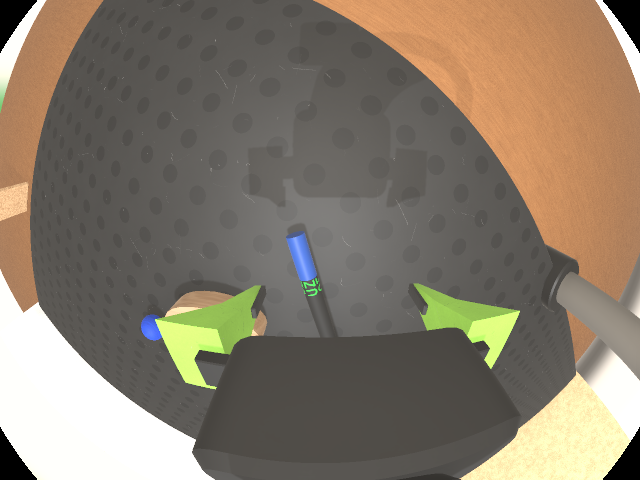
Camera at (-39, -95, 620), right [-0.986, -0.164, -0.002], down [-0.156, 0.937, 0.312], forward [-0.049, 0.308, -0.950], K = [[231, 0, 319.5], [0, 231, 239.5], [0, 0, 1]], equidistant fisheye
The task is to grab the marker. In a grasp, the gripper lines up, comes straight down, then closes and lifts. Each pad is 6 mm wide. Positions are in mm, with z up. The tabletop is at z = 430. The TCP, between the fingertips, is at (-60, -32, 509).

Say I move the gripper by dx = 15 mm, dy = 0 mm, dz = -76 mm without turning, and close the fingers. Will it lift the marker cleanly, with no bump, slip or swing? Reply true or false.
true

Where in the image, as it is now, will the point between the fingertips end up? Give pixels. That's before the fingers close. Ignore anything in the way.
(315, 241)

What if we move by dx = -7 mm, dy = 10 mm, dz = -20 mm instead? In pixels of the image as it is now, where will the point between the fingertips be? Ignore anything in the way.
(343, 289)

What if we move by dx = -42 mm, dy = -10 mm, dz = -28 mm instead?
(397, 263)
